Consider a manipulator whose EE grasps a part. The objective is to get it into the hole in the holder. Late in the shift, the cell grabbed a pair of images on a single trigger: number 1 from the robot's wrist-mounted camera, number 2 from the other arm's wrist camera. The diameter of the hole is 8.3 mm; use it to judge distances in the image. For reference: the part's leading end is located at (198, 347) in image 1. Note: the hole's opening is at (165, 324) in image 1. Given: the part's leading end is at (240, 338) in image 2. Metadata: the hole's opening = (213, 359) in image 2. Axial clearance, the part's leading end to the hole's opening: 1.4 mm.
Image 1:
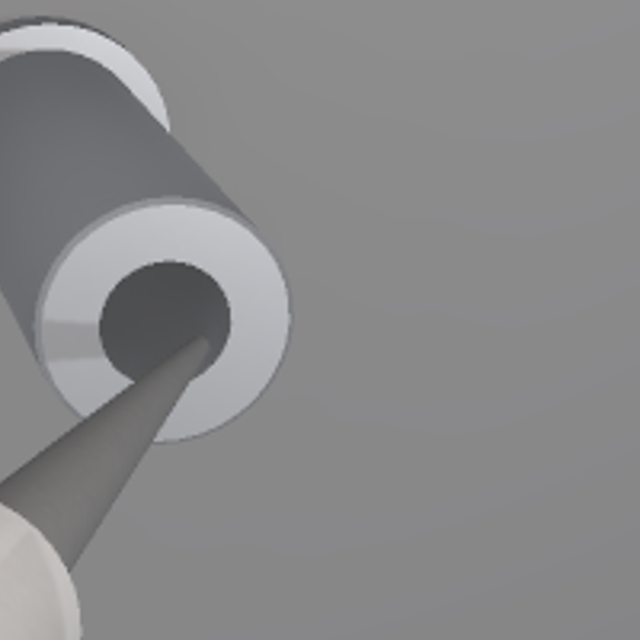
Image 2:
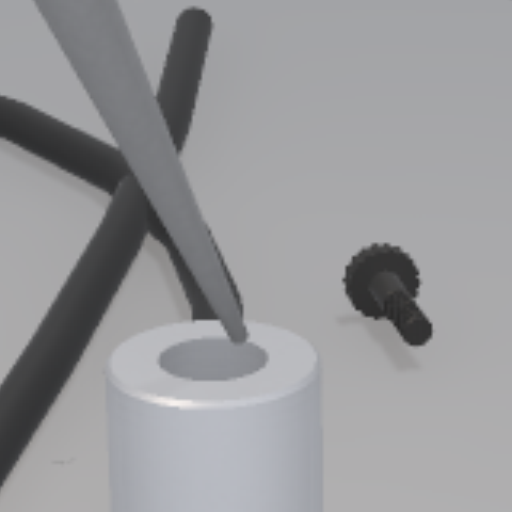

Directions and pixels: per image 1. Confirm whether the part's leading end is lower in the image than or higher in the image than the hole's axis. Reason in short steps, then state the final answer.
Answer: Tip at (198, 347), hole at (165, 324)
Gap along the axis ≈ 1.4 mm
Pushed straight in, it lands at (193, 340)
Its miss has a component of 15.7 px down in the image
Scale that way ≈ 15.16 px/mm
Offset = 15.7 / 15.16 = 1.0 mm
Answer: lower

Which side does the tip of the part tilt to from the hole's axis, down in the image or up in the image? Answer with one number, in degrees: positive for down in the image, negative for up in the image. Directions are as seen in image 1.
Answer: 1

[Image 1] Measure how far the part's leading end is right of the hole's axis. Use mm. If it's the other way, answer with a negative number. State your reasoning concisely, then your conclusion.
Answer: Tip at (198, 347), hole at (165, 324)
Gap along the axis ≈ 1.4 mm
Pushed straight in, it lands at (193, 340)
Its miss has a component of 29.8 px right
Scale that way ≈ 15.84 px/mm
Offset = 29.8 / 15.84 = 1.9 mm
Answer: 1.9

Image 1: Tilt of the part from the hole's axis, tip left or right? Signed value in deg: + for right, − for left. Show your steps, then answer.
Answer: Tip at (198, 347)
30 mm back along its center line: (64, 492)
If it were straight, that would be at (324, 523)
The difference has a component of 248.8 px left
At about 19.2 px/mm, that's 248.8 / 19.2 = 13.0 mm
Its tail end leans asin(13.0 / 30) = 26° that way, so its tip points right
Answer: 26
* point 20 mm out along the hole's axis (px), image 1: (238, 430)
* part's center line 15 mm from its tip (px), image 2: (168, 189)
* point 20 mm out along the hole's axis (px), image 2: (206, 106)
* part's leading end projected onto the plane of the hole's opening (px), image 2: (240, 355)
